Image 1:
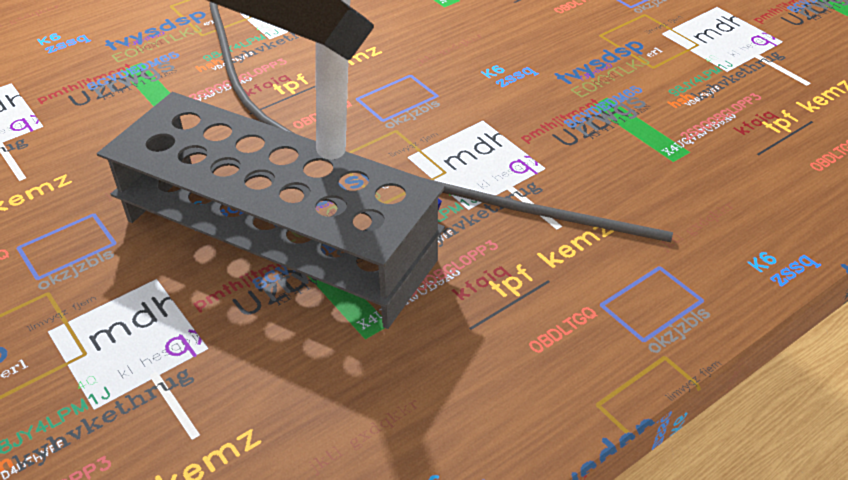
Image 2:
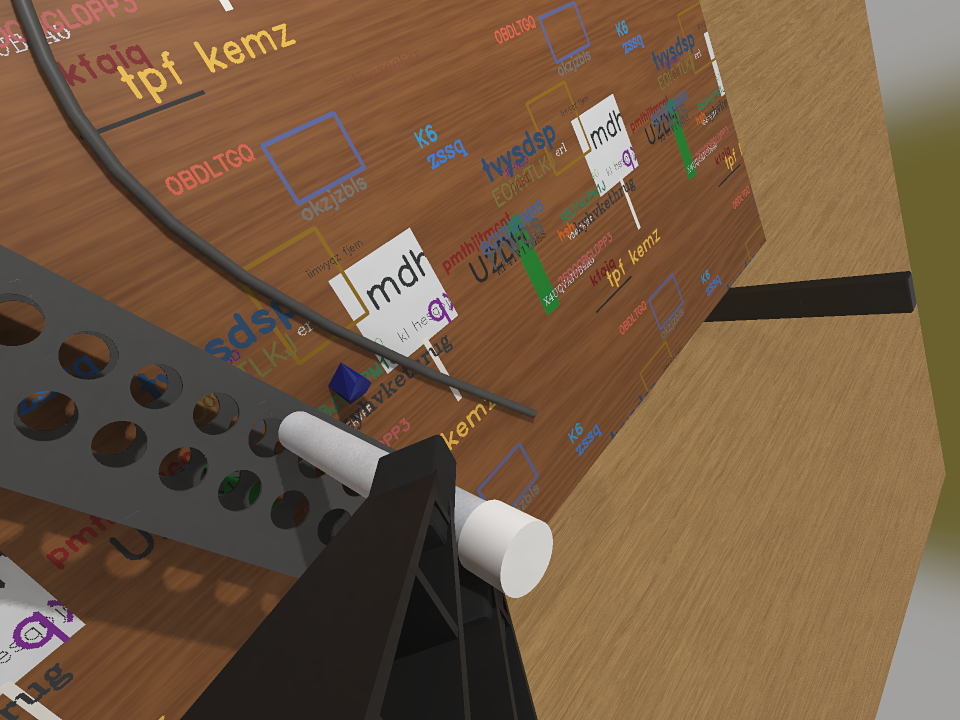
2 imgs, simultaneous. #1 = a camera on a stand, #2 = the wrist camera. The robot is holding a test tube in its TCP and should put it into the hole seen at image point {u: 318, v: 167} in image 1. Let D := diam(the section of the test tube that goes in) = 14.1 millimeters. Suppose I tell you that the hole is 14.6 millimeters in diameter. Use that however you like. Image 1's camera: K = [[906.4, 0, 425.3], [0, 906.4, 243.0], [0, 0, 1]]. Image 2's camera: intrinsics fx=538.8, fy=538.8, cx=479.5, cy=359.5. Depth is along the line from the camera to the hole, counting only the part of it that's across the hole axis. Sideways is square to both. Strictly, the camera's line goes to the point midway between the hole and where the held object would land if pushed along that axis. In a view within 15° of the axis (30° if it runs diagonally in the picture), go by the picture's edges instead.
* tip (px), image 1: (330, 149)
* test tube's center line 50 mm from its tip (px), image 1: (331, 72)
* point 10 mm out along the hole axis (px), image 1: (316, 151)
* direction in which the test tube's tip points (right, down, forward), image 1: [-0.09, 0.59, 0.80]
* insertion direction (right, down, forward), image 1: [0.01, 0.71, 0.71]
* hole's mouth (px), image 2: (269, 438)
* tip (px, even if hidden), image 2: (296, 429)
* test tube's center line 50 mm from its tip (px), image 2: (374, 473)
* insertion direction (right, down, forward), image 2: [-0.63, -0.01, 0.78]
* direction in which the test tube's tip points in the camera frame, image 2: [-0.69, -0.16, 0.70]
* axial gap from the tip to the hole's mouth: 8.2 mm
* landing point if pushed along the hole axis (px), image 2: (288, 427)
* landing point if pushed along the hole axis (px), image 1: (332, 162)

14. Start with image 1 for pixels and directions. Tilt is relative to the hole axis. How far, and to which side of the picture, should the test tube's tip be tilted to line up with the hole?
4.4° to the right

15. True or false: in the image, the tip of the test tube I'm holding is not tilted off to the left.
False

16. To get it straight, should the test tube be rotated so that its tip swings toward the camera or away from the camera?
Toward the camera

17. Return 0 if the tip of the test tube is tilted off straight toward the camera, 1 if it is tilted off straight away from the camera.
1

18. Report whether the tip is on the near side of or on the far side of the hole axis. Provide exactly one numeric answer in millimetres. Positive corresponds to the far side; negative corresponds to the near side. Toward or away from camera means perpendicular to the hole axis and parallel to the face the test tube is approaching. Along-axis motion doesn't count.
2.4

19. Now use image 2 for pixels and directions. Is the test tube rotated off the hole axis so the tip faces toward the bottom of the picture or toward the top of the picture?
up
